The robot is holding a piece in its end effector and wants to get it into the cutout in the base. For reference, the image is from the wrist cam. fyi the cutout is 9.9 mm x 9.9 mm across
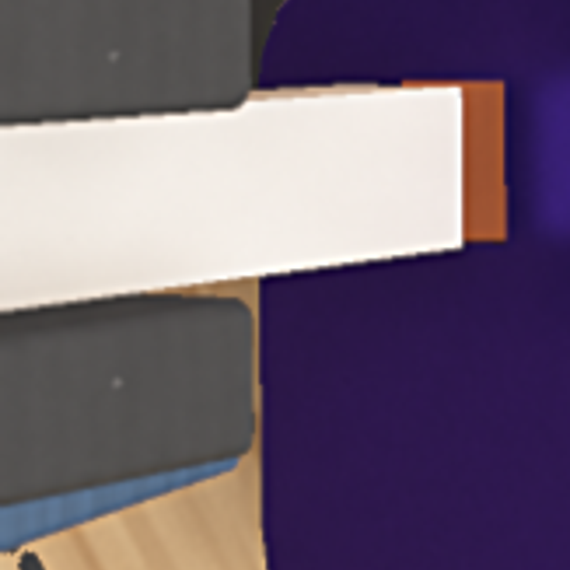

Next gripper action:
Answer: It's lined up and straight, so slide it straight in.
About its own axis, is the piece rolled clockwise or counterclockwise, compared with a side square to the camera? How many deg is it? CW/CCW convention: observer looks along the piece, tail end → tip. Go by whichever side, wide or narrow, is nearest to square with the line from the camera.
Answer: clockwise, 5°
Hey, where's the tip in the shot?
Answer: x=407, y=164
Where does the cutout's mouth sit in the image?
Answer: x=441, y=161
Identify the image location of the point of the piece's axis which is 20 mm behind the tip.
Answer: x=110, y=194
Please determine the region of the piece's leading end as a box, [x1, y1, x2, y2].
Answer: [353, 94, 462, 236]
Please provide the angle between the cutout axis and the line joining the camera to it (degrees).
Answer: 46°
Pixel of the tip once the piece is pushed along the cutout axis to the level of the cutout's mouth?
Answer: x=440, y=161
